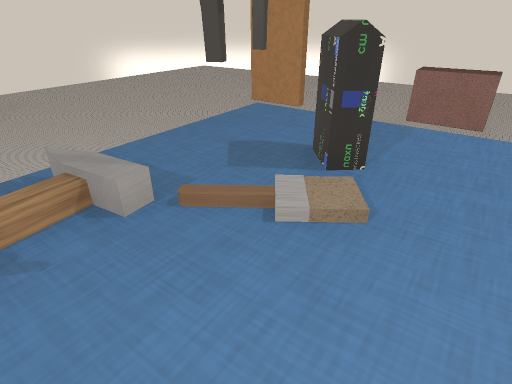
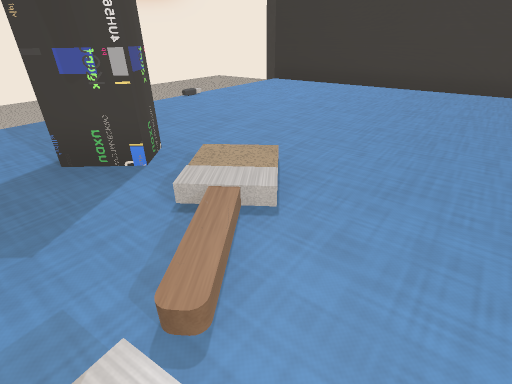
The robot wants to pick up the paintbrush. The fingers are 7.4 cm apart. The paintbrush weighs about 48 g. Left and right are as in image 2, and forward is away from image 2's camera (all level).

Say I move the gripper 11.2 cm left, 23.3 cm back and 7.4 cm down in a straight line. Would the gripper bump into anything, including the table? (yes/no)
no
